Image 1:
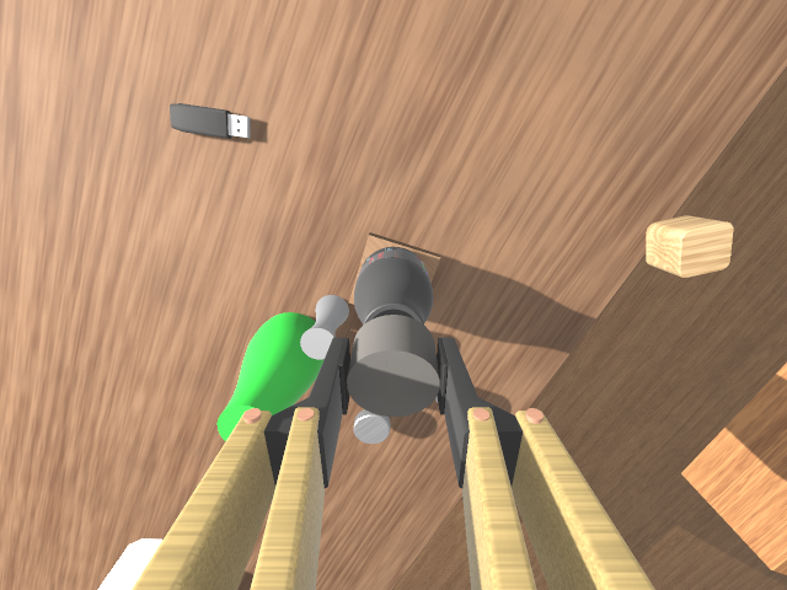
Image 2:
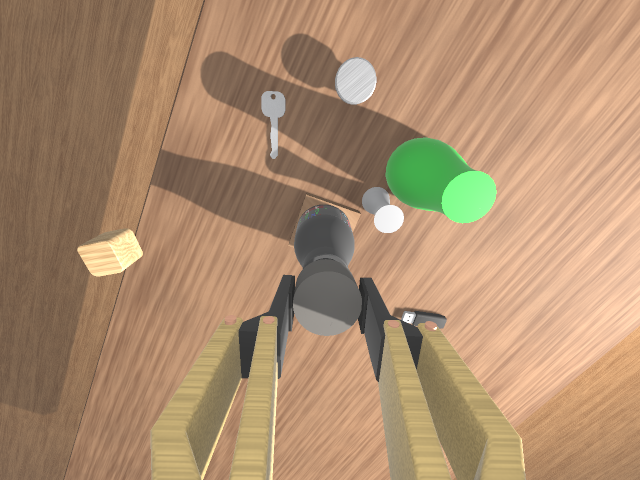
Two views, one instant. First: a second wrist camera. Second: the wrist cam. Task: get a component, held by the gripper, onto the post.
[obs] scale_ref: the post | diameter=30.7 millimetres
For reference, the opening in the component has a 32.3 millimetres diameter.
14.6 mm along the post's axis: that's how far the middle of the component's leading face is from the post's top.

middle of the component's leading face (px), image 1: [394, 347]
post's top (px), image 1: [393, 333]
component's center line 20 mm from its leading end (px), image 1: [393, 380]
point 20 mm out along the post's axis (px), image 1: [393, 354]
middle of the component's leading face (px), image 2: [325, 288]
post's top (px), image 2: [325, 275]
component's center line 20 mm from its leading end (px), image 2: [327, 302]
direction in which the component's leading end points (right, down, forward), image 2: [-0.03, -0.21, 0.98]
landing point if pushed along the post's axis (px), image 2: [325, 275]
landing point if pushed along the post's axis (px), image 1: [394, 332]
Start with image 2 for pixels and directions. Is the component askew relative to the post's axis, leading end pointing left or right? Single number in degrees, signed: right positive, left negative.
-2.1
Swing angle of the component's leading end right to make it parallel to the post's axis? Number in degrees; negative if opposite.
2.1
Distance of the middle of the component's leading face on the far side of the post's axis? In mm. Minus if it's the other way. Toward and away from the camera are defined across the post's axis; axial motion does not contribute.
0
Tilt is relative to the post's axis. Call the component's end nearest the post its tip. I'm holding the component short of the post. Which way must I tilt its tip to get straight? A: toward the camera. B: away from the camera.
A
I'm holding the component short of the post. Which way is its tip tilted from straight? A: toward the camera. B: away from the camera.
B
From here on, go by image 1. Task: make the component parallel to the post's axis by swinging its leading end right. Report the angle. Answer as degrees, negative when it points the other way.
-1.2
